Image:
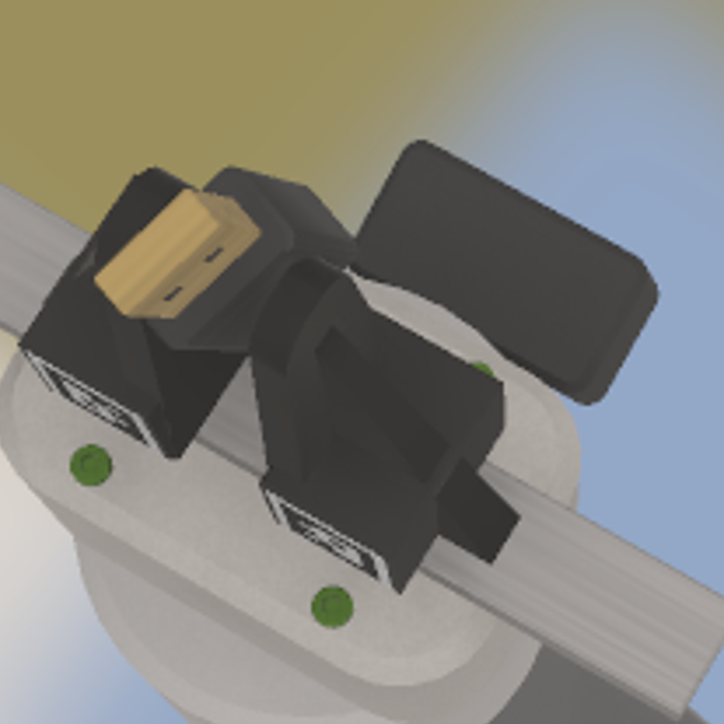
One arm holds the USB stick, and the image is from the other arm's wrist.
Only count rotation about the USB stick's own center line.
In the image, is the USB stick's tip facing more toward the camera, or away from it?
toward
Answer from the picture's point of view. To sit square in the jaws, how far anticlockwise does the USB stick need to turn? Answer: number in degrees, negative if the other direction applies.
20
